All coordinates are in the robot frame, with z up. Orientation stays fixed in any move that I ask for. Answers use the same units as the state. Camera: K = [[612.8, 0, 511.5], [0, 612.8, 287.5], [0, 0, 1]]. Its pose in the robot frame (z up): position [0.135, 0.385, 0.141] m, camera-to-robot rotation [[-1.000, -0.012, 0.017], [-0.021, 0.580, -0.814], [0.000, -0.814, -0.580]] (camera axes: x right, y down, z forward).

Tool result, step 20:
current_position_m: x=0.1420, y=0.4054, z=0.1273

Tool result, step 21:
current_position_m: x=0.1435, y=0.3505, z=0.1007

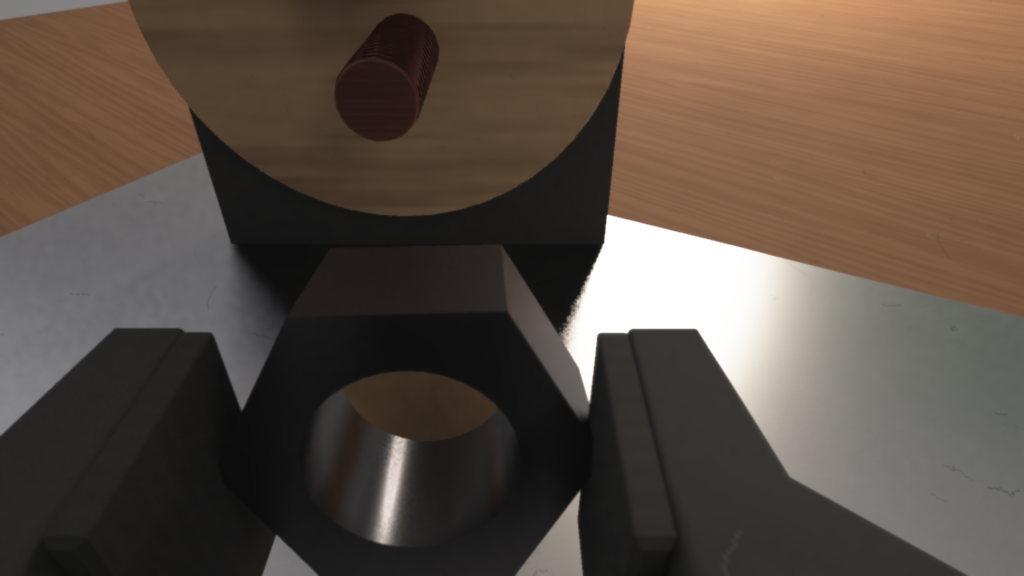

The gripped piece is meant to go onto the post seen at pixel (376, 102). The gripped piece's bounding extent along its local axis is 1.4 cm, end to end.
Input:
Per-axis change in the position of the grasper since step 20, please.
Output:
x=0.0015, y=-0.0549, z=-0.0266
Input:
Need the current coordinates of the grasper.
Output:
x=0.1435, y=0.3505, z=0.1007
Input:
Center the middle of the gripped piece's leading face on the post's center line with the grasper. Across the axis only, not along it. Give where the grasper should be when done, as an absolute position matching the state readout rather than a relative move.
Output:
x=0.1598, y=0.3508, z=0.1042
